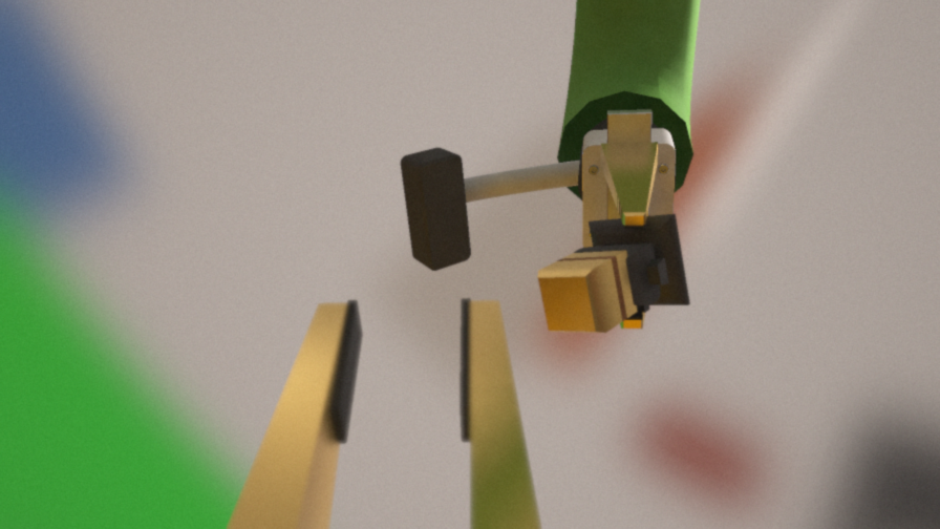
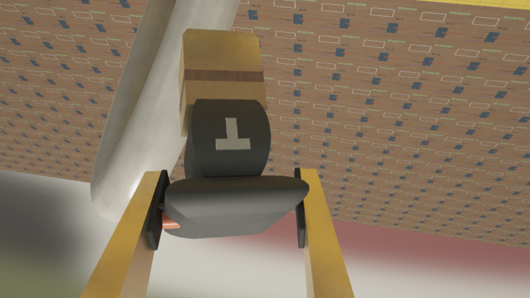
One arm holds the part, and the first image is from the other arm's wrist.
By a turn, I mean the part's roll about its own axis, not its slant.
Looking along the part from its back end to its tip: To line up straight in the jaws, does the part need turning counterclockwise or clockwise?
Counterclockwise
